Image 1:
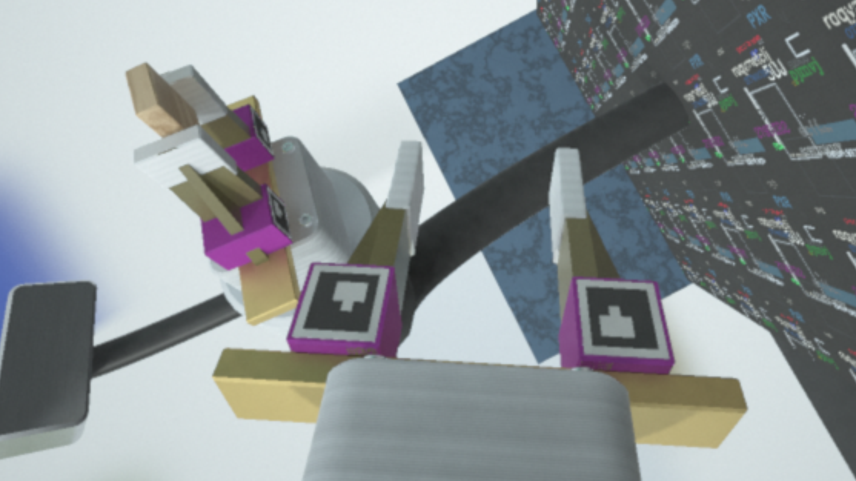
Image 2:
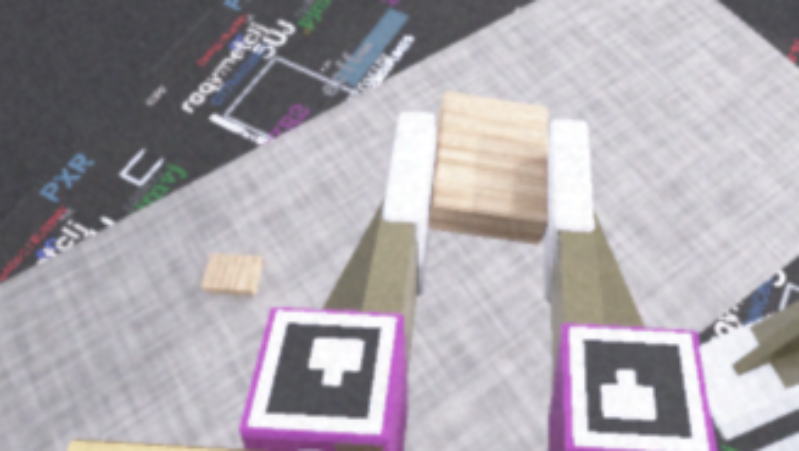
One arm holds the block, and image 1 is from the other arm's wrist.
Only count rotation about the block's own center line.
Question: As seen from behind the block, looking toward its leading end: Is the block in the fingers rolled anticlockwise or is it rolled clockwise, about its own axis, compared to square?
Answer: Clockwise
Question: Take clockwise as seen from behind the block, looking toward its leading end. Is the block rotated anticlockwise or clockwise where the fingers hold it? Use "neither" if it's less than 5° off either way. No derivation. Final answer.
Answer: Clockwise
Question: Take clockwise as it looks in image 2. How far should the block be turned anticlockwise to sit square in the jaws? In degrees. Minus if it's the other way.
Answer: 8
